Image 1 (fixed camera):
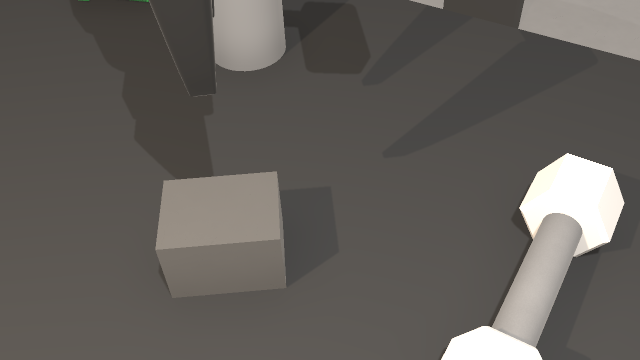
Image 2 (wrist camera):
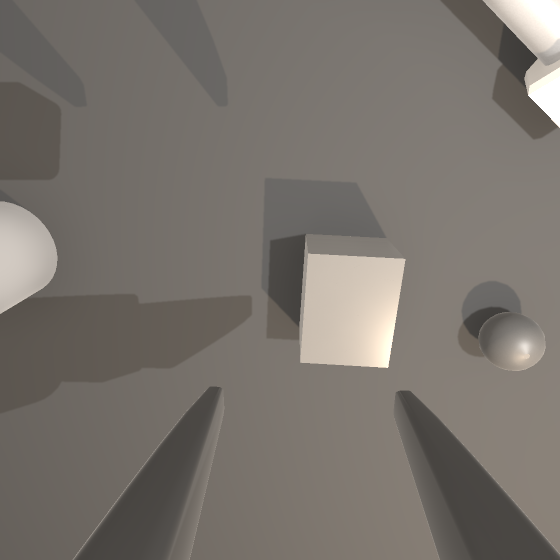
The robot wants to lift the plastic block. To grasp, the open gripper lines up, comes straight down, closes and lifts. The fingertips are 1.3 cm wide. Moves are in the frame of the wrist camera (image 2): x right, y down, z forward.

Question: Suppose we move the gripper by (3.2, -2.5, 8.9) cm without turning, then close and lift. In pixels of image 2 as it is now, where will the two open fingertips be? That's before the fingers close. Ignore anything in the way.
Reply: (298, 312) and (404, 314)

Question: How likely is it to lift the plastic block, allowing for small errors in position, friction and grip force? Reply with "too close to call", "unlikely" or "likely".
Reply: too close to call

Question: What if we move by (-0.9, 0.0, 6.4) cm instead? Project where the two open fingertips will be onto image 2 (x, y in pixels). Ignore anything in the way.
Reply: (223, 362) and (341, 365)

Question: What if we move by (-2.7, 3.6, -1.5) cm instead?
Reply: (137, 519) and (326, 525)
